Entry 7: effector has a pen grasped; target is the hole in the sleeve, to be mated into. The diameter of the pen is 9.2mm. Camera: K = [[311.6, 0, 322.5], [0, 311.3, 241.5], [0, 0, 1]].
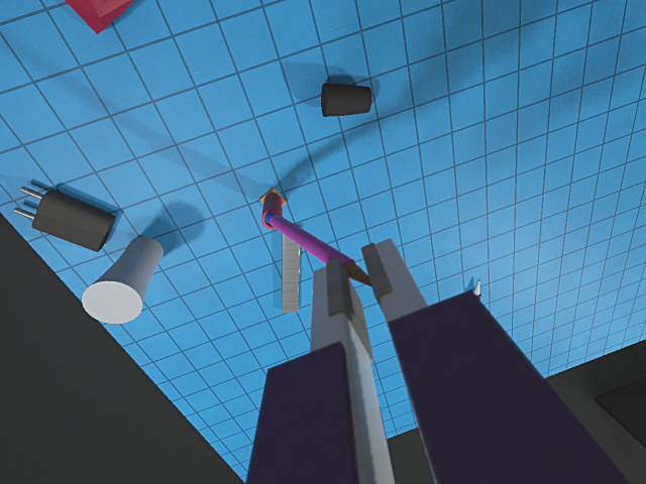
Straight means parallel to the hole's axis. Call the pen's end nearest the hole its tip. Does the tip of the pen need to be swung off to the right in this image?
Yes.

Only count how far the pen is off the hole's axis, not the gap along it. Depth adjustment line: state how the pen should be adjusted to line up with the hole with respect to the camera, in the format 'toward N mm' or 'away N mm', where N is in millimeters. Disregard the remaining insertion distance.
away 2.9 mm

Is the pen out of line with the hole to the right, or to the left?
left

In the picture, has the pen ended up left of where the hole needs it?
Yes

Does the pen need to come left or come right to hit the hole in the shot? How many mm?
Right, 1.7 mm

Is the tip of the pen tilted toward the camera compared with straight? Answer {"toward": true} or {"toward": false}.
{"toward": false}
